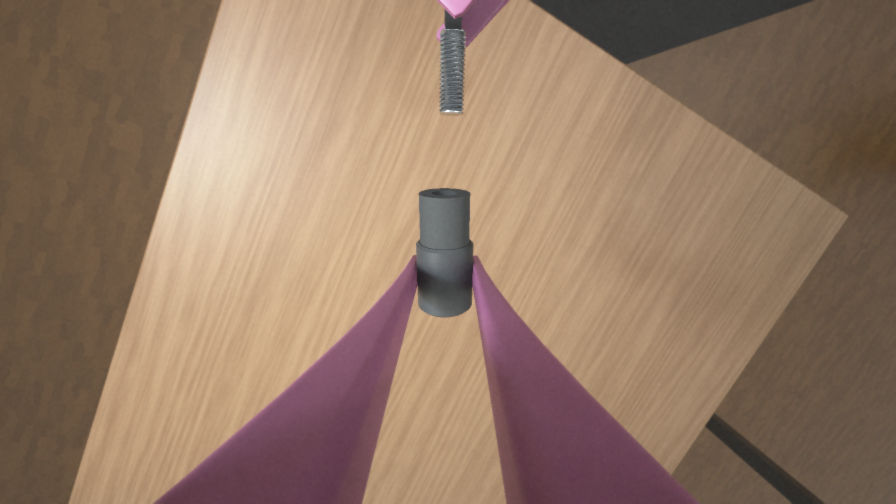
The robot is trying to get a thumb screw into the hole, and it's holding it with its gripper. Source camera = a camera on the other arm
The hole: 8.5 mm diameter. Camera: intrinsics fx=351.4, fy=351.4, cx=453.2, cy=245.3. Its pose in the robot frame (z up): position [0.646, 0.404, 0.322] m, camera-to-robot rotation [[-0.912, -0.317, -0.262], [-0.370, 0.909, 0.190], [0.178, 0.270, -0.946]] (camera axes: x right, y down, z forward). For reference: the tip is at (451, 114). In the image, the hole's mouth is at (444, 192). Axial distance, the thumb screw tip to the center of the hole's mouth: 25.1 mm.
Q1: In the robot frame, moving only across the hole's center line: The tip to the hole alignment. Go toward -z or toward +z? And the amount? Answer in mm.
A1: 1.5 mm -z
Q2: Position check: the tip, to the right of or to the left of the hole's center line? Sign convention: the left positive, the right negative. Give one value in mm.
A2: -2.3
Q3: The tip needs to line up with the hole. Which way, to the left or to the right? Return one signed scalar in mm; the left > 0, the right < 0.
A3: 2.3
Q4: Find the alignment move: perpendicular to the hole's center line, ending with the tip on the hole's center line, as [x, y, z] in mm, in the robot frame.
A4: [2.0, 0.7, -1.5]
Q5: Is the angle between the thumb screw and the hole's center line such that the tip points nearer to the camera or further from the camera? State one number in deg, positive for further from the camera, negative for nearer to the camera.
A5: -8.0
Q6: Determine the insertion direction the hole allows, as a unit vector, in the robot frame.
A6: [-0.38, 0.92, -0.07]
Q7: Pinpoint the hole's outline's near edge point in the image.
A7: (444, 195)
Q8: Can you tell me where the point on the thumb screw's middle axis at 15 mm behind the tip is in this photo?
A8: (452, 62)
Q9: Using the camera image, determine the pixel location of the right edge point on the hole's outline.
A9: (456, 192)
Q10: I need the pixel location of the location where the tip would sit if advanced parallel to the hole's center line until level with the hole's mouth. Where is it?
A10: (451, 193)
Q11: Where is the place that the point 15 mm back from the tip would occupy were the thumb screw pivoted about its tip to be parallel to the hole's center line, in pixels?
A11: (451, 60)
